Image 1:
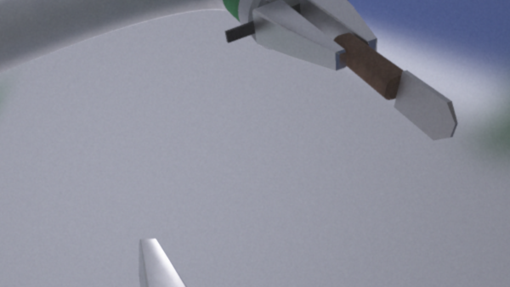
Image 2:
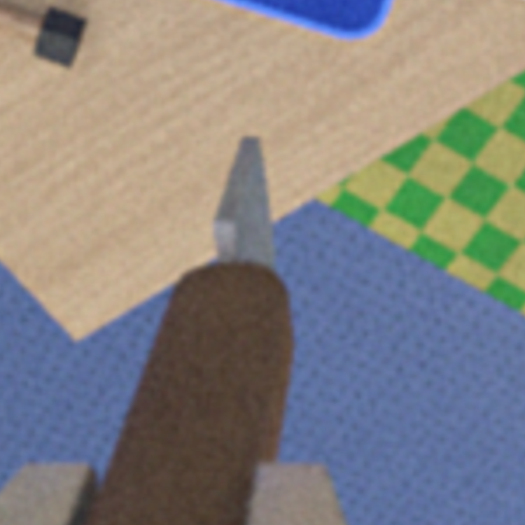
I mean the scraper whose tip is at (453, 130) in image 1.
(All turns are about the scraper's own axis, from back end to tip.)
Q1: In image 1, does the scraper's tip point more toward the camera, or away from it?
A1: Toward

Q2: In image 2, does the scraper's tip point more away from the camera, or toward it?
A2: Away

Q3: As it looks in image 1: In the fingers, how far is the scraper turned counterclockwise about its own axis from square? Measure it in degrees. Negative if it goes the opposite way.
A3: -5

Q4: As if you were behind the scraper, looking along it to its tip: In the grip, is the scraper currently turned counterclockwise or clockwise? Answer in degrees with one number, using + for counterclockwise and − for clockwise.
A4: +5
